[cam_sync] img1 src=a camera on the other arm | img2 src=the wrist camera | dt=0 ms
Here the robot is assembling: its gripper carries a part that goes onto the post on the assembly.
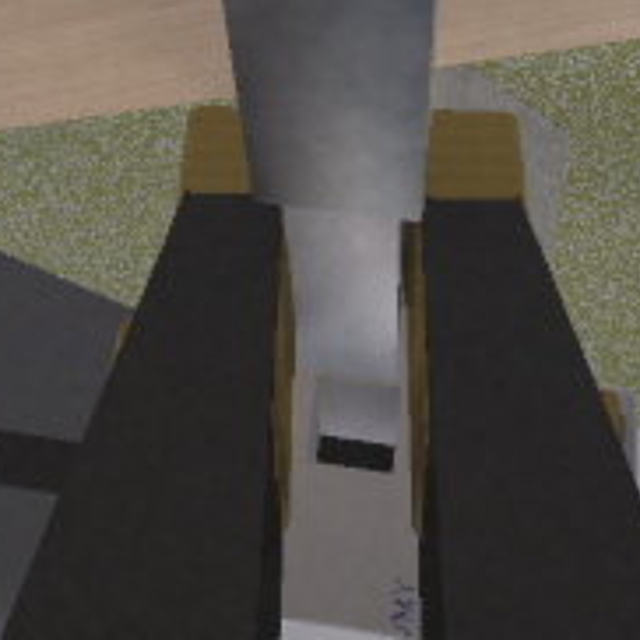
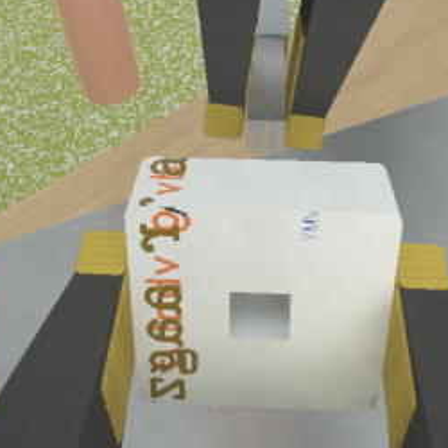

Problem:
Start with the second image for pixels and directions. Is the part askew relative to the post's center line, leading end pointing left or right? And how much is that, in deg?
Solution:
0.5 degrees left
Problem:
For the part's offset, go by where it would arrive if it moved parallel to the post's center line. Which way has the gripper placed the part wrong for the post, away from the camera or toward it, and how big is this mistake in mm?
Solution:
Away from the camera, 1.9 mm.
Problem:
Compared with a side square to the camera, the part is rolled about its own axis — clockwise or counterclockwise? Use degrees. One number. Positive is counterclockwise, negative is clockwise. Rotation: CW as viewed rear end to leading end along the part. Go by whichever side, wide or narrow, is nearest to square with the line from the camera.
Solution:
-0.9
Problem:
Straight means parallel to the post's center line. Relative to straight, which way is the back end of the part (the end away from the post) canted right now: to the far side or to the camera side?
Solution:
Camera side
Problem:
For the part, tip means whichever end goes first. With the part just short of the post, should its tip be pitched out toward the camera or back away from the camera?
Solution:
Out toward the camera
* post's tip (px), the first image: [353, 326]
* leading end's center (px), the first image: [353, 423]
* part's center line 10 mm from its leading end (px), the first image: [354, 462]
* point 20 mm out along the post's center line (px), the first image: [356, 398]
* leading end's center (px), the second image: [260, 257]
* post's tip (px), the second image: [265, 136]
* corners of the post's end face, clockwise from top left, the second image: [246, 120], [286, 121], [284, 152], [246, 151]
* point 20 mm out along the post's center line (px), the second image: [264, 196]
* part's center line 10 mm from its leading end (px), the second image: [259, 295]
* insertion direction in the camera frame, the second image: [0.05, -0.55, 0.83]
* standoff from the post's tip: 34.6 mm
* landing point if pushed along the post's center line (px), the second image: [262, 143]
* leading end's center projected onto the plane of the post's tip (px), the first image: [348, 306]
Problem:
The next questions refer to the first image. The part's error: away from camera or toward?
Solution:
Away from the camera.
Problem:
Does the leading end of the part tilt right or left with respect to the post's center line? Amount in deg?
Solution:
0.9 degrees right
